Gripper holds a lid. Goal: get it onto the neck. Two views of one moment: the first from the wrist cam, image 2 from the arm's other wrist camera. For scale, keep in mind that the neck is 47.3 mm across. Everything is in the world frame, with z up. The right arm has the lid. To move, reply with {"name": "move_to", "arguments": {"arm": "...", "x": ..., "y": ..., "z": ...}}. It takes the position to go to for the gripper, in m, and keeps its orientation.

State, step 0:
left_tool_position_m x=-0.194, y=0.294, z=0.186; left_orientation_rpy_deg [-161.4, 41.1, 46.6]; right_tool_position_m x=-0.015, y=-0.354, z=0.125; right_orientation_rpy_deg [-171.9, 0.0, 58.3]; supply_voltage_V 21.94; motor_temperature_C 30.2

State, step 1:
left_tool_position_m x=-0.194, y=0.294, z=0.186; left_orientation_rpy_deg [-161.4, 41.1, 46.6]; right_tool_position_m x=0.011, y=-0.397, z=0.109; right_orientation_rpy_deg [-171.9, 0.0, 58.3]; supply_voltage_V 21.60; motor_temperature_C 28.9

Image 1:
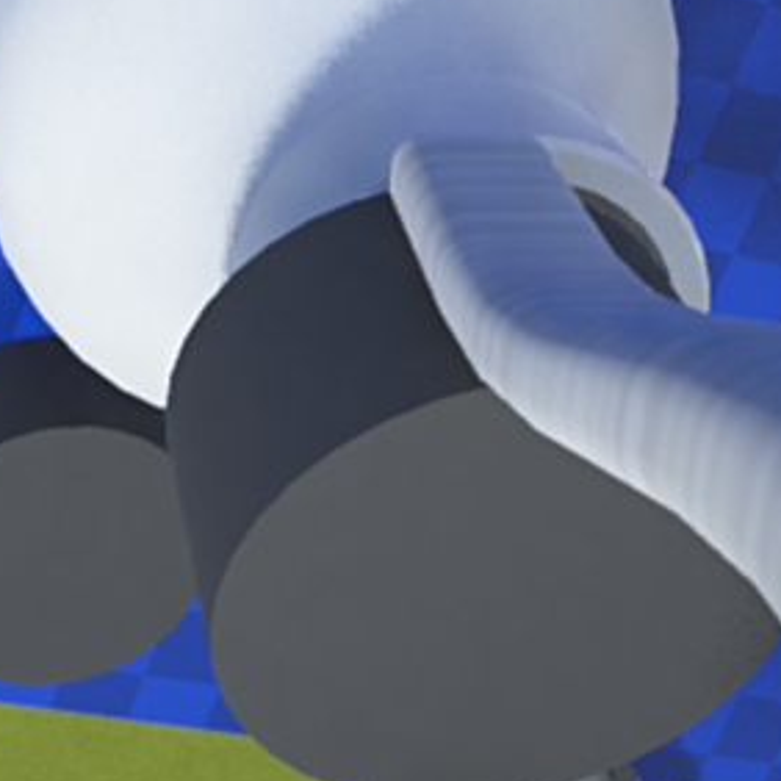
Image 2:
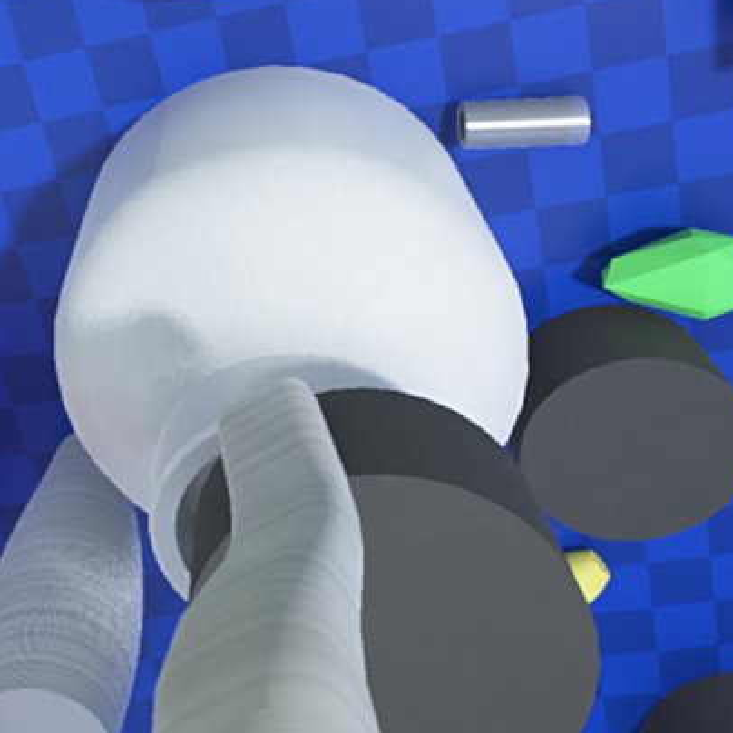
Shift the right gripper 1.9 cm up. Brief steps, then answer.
Now at x=0.011, y=-0.397, z=0.109
Move by x=0.000, y=0.000, z=0.019
x: 0.011 + 0.000 = 0.011
y: -0.397 + 0.000 = -0.397
z: 0.109 + 0.019 = 0.128
Final answer: {"name": "move_to", "arguments": {"arm": "right", "x": 0.011, "y": -0.397, "z": 0.128}}

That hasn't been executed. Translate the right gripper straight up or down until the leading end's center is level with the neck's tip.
{"name": "move_to", "arguments": {"arm": "right", "x": 0.011, "y": -0.397, "z": 0.103}}
